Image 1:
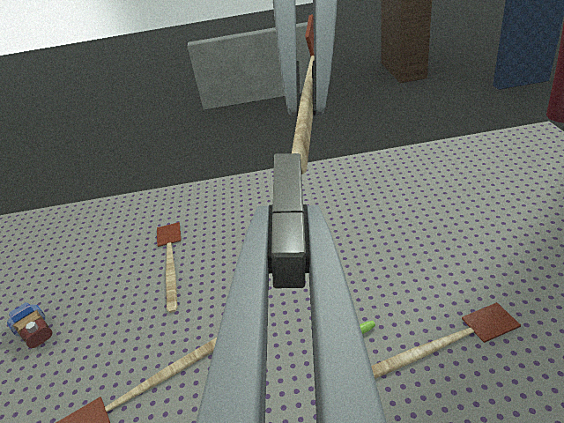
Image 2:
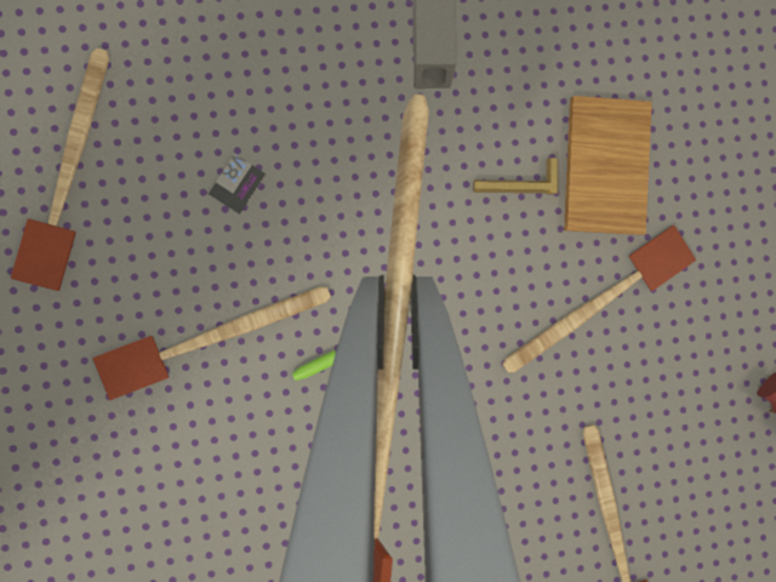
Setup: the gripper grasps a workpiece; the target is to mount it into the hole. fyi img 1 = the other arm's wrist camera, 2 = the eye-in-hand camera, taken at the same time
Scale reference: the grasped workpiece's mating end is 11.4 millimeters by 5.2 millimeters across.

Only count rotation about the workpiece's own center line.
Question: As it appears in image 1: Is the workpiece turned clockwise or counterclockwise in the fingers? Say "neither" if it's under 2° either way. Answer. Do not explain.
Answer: counterclockwise
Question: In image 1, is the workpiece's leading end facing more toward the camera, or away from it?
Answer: toward
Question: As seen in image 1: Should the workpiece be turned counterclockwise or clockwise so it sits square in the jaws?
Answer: clockwise
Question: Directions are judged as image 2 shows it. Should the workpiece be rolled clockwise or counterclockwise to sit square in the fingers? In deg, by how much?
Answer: counterclockwise, 17°
